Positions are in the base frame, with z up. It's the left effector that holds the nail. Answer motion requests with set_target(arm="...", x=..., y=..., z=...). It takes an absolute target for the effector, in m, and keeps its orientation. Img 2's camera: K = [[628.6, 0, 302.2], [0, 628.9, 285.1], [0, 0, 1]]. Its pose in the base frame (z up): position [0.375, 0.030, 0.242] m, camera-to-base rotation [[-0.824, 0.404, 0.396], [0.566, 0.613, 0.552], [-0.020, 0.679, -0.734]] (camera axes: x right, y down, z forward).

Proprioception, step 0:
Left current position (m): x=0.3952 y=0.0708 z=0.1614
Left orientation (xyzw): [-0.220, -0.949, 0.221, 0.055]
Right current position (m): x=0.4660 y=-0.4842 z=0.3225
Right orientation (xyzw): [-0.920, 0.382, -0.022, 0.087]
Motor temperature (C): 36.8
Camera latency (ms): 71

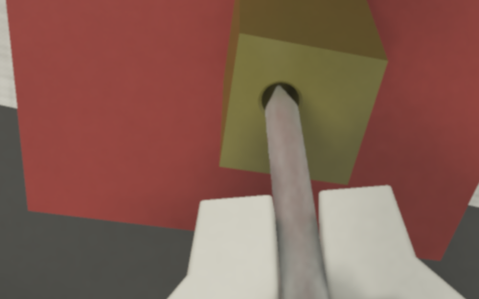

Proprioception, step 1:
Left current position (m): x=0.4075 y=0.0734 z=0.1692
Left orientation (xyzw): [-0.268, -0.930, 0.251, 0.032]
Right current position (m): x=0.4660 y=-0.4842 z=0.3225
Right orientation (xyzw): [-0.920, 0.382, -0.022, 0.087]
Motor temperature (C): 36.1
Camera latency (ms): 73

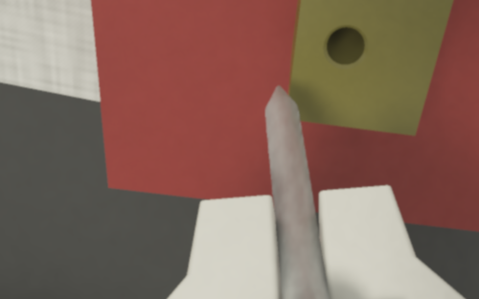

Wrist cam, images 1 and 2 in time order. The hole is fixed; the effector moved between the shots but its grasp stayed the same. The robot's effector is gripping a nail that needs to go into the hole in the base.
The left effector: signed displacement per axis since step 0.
x=0.0123 y=0.0026 z=0.0078
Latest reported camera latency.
73 ms
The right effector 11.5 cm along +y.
set_target(arm="right", x=0.4660, y=-0.3692, z=0.3225)
